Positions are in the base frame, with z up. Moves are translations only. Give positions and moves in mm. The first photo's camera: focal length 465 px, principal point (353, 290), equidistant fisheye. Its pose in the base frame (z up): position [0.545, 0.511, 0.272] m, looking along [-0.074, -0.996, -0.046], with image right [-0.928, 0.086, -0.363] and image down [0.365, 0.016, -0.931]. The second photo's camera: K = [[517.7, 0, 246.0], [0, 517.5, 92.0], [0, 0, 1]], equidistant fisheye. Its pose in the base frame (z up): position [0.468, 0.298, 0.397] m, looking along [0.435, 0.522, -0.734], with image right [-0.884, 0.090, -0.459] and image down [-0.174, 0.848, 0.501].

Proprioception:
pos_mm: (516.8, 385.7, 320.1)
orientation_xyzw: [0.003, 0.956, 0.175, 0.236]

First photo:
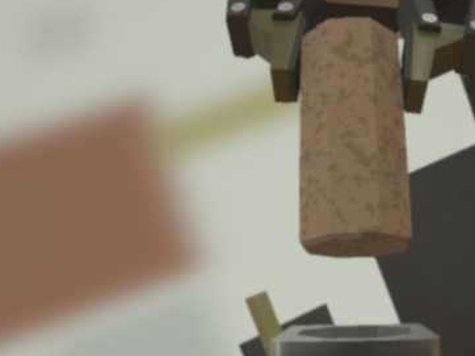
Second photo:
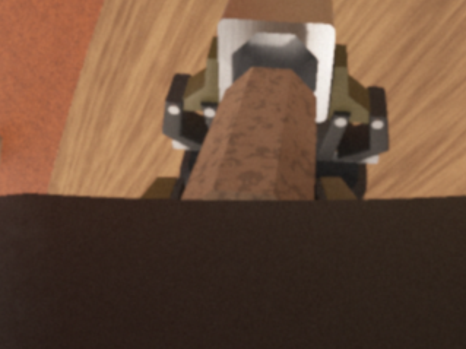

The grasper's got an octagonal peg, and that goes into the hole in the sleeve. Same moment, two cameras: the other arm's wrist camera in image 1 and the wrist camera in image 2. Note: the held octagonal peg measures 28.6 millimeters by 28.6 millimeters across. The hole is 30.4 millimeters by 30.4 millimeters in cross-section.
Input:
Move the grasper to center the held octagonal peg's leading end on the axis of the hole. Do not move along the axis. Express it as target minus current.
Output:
(0.4, -0.5, 0.1)
